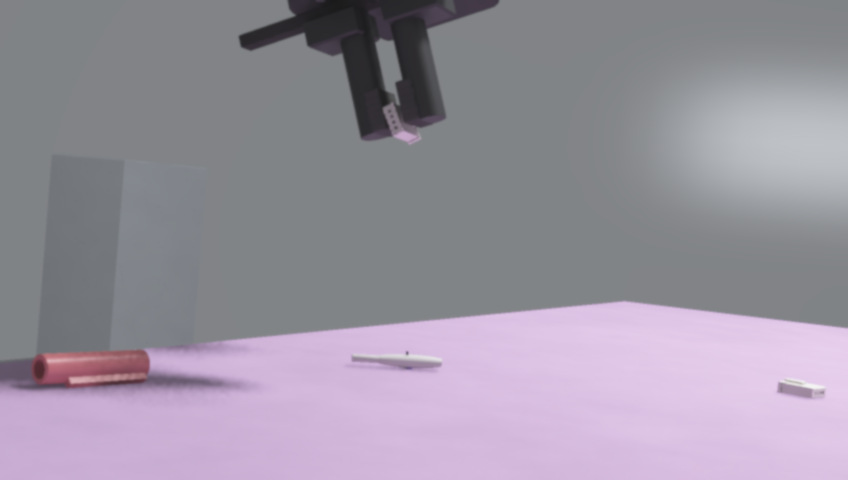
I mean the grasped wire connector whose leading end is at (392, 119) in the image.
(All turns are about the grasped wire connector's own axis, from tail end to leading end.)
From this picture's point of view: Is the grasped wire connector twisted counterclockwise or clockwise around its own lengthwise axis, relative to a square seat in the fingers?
counterclockwise

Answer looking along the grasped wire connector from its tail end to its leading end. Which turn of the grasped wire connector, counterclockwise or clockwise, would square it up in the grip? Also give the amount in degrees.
10° counterclockwise

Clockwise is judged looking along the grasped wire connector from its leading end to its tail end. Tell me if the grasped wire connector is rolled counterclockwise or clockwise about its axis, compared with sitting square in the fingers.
counterclockwise
